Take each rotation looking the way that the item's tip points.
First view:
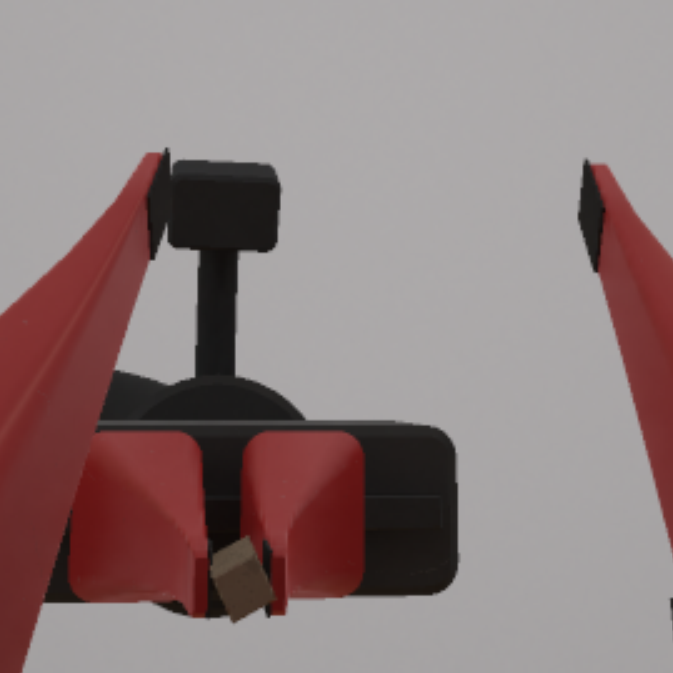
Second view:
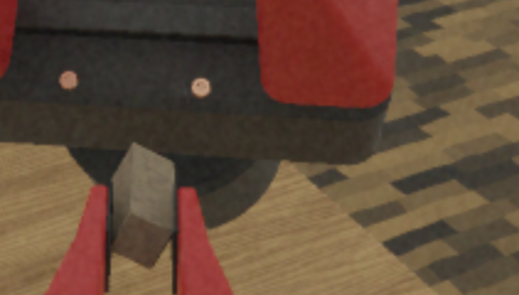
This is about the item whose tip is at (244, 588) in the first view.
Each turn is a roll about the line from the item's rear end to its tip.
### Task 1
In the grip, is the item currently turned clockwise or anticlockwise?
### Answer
Clockwise
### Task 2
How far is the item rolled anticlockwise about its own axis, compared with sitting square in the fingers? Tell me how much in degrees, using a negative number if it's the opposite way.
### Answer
-27
